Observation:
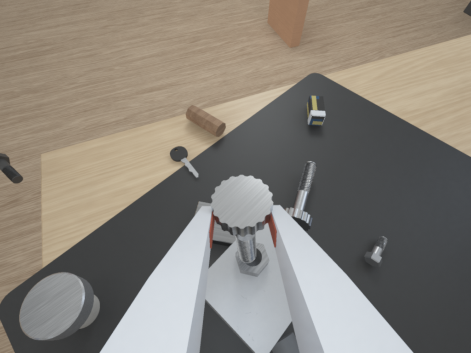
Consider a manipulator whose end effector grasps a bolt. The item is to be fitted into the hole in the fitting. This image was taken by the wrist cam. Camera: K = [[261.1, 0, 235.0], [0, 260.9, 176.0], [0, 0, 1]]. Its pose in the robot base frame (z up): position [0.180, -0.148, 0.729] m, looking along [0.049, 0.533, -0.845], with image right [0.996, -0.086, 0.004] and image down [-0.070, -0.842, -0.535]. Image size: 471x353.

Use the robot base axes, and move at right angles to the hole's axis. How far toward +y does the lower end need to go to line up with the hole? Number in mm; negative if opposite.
-0.1
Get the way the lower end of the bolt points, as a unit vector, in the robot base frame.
[0.07, -0.09, -0.99]
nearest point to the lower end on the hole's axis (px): x=252, y=254
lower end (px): x=247, y=254
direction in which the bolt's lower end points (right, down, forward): [0.07, 0.60, 0.80]
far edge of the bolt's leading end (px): x=249, y=246
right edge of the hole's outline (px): x=261, y=258
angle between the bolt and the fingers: 57°
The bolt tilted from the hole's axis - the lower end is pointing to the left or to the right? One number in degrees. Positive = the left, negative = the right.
-5
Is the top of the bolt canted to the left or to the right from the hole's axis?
left
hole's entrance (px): x=252, y=256
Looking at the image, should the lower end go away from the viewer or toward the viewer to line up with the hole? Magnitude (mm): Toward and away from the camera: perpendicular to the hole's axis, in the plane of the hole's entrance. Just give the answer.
1.0 mm away
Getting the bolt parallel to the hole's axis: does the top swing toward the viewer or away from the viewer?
toward
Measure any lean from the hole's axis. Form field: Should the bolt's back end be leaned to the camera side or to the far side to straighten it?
The back end should be leaned 3° to the camera side.
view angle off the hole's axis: 16°
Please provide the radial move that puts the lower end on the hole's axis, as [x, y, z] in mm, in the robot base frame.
[3.7, -0.1, 0.0]
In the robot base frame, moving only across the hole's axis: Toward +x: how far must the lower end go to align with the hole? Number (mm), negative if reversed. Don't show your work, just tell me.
3.7
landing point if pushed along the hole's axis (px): x=247, y=256
